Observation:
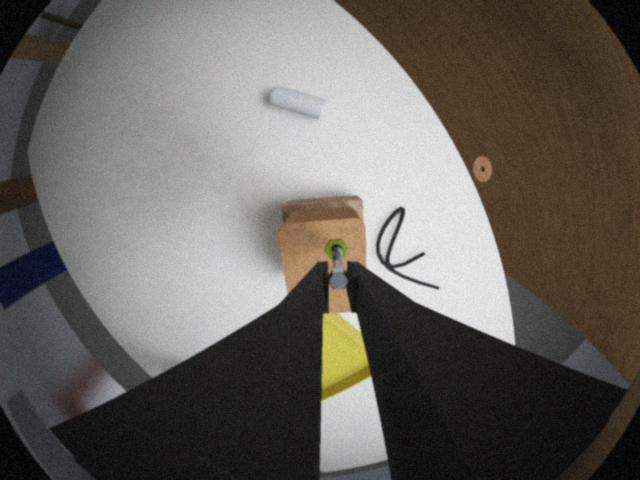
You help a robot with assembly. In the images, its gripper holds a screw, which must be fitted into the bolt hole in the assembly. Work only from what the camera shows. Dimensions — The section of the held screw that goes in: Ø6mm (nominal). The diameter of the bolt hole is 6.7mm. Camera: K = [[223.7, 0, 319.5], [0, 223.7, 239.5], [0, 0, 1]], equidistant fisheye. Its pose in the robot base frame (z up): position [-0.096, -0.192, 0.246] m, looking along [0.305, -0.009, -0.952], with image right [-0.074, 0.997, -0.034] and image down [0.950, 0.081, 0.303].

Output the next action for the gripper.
Shift the screw 1 mm to the left and 5 mm further from the camera. Then push it straight in.

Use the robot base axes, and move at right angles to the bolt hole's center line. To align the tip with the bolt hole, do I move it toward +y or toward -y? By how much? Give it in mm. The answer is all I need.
0 mm

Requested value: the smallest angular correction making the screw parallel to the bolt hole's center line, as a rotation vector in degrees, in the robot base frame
[-1, 1, 0]
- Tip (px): (337, 251)
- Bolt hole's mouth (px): (336, 249)
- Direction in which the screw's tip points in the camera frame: [0.06, -0.28, 0.96]
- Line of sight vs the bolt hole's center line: 20°
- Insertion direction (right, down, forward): [0.03, -0.30, 0.95]
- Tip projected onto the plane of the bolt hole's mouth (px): (336, 243)
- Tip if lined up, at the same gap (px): (337, 257)
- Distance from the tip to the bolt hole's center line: 5 mm
